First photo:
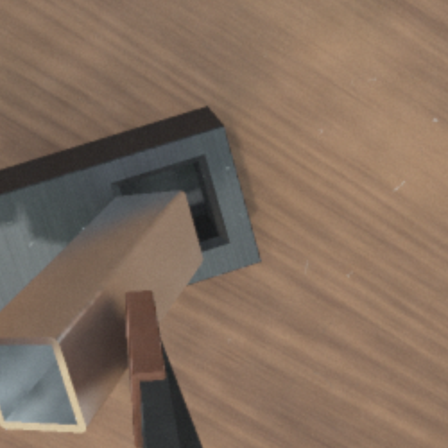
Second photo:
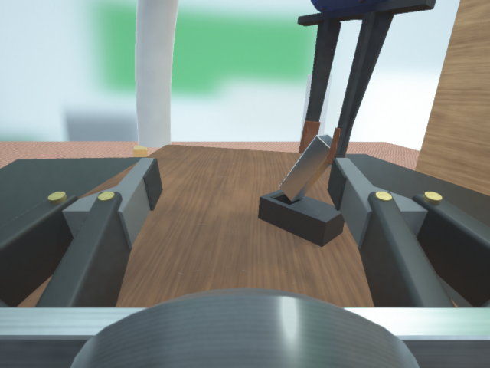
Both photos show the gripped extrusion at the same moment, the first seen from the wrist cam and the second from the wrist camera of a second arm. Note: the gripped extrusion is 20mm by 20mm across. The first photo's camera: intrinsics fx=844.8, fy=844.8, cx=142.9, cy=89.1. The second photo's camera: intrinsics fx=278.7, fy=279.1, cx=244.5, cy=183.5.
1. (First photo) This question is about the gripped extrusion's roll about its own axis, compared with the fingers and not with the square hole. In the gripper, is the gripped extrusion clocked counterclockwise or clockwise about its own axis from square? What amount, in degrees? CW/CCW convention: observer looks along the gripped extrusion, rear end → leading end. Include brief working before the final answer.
Across its leading end, its midline runs from (147, 193) to (168, 265)
Square in the fingers, that would run from (157, 193) to (159, 264)
So it's rolled about 15° counterclockwise
Answer: counterclockwise, 15°

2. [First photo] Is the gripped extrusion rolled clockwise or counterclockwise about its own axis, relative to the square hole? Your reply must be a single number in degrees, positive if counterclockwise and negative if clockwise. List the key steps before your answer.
Across its leading end, its midline runs from (147, 193) to (168, 265)
Matched to the square hole, that would run from (147, 193) to (169, 265)
So it's rolled about 1° clockwise
Answer: -1

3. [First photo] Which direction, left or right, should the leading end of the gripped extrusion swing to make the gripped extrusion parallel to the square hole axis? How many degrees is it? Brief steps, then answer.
Leading end at (158, 229)
50 mm back along its center line: (62, 343)
If it were straight, that would be at (189, 321)
The difference has a component of 129.7 px left
At about 5.11 px/mm, that's 129.7 / 5.11 = 25.4 mm
Its rear end leans asin(25.4 / 50) = 31° that way, so its leading end points right
Answer: left, 31°

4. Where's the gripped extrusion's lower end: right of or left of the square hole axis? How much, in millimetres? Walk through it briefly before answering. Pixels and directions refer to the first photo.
Leading end at (158, 229), square hole at (170, 213)
Gap along the axis ≈ 7.8 mm
Pushed straight in, it lands at (154, 219)
Its miss has a component of 17.2 px left
Scale that way ≈ 3.85 px/mm
Offset = 17.2 / 3.85 = 4.5 mm
Answer: left, 4.5 mm
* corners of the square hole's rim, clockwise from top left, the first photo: (119, 188), (199, 163), (221, 238), (142, 263)
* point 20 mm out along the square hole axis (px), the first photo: (182, 242)
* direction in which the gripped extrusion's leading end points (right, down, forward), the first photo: [0.40, -0.31, 0.86]
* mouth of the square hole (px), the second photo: (286, 197)
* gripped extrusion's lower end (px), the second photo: (291, 191)
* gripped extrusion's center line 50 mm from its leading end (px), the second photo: (320, 153)
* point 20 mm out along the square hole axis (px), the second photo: (288, 178)
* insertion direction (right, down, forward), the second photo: [-0.06, 0.94, 0.33]
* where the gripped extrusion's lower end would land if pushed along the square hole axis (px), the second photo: (290, 199)
